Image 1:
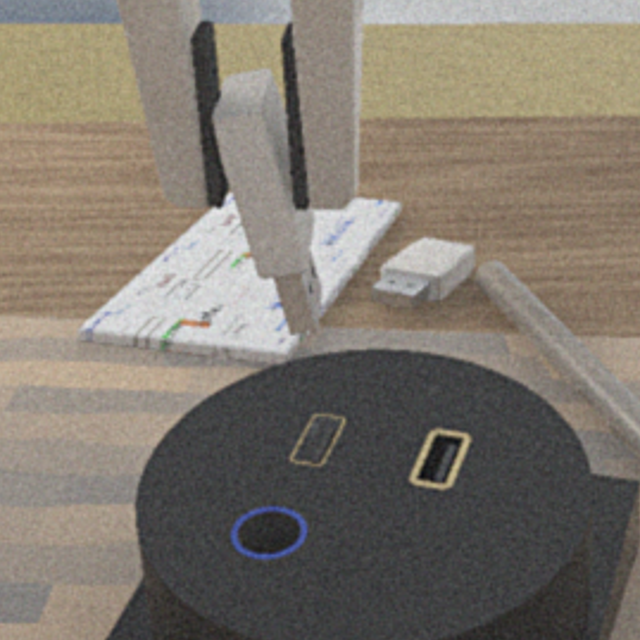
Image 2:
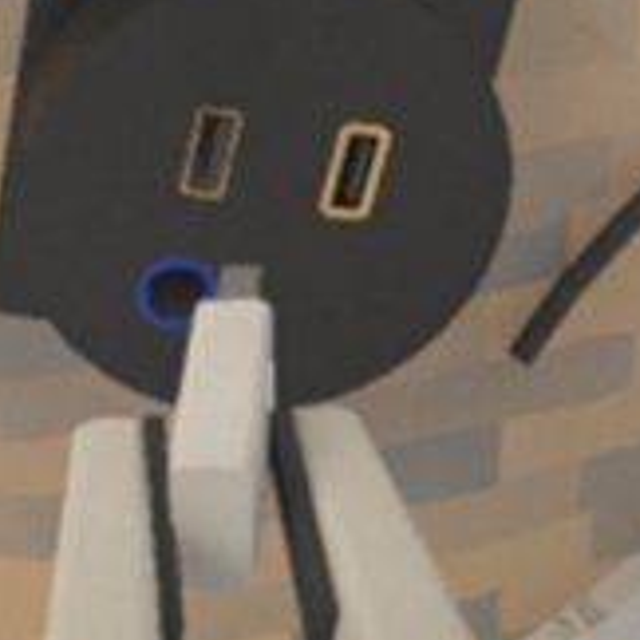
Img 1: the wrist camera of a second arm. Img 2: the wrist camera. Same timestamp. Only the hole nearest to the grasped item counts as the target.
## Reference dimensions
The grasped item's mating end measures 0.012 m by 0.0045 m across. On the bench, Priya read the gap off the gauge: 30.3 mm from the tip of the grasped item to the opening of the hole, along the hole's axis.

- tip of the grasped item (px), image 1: x=306, y=313
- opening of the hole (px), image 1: x=318, y=439
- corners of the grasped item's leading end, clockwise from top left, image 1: x=296, y=296, x=323, y=291, x=317, y=331, x=289, y=336
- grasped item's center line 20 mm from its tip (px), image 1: x=275, y=205
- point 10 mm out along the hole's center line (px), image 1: x=314, y=392
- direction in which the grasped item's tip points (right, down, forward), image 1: [0.21, 0.87, 0.45]
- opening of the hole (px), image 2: x=210, y=153
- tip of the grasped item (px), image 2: x=243, y=308
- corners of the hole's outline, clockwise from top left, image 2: x=201, y=110, x=238, y=115, x=219, y=195, x=183, y=190
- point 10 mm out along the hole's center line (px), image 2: x=218, y=185
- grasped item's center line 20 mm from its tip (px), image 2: x=230, y=407
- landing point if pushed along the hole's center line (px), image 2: x=215, y=191
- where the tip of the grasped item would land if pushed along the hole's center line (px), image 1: x=318, y=462
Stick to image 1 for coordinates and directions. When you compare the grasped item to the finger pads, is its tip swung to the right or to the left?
right
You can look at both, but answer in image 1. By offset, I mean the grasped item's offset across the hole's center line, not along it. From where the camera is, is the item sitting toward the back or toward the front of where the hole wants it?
front
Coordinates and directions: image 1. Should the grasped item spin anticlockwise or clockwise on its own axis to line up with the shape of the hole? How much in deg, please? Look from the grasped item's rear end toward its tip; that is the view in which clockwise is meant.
clockwise, 15.0 degrees
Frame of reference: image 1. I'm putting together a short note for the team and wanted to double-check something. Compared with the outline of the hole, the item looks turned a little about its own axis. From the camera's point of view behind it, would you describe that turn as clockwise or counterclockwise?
Counterclockwise
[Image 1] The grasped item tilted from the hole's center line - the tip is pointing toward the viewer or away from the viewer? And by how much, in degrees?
toward, 3.7 degrees
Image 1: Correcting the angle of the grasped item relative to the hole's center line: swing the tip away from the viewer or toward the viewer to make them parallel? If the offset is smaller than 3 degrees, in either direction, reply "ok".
away
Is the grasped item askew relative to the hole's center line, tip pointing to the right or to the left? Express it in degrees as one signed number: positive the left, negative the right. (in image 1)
-10.5
